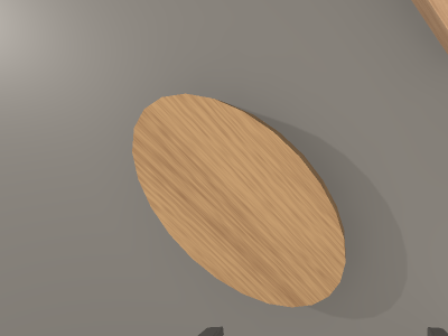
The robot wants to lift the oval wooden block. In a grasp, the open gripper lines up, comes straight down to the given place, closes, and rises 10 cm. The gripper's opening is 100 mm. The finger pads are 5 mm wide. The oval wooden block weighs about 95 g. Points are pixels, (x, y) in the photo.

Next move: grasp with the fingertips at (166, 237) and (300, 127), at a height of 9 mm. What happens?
It's held firmly, and lifts cleanly.
